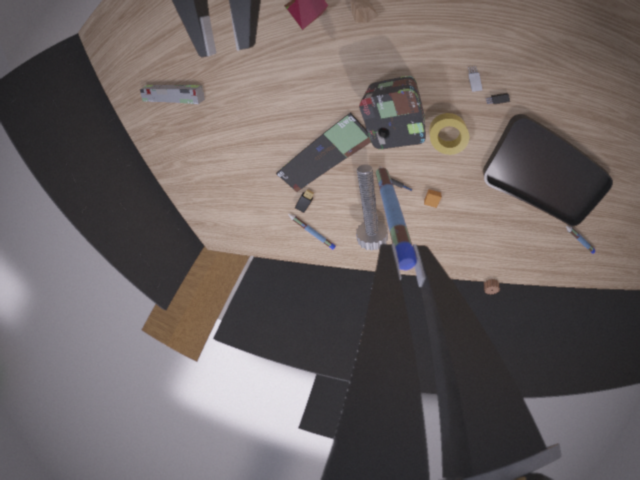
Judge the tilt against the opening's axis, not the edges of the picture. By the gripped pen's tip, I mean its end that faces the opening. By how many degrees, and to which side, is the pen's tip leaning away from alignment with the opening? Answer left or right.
12 degrees, left
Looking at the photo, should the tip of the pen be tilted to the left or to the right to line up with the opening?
To the right.
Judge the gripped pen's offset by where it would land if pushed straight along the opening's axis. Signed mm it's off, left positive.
-3.3 mm
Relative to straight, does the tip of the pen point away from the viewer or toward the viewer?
away
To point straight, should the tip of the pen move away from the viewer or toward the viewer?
toward
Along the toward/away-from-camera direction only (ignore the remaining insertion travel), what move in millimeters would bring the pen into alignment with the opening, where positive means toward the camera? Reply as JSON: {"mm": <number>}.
{"mm": 1.6}
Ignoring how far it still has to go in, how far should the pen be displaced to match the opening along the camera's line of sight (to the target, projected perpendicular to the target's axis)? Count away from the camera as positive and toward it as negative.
-1.6 mm
